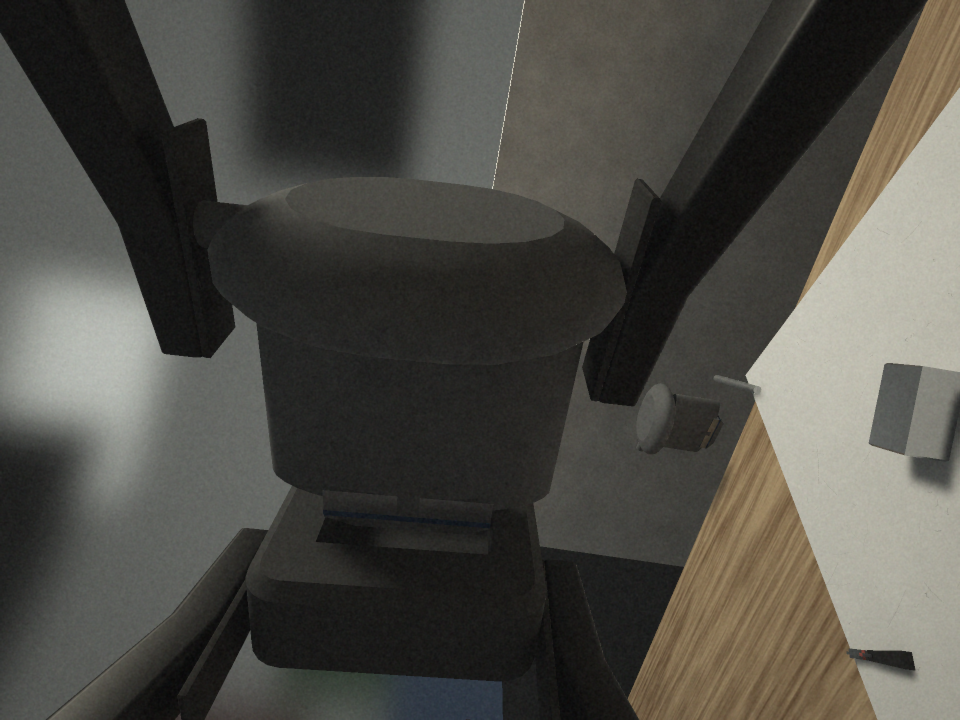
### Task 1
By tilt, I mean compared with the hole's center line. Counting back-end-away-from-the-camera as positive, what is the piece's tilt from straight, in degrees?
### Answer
-7 degrees
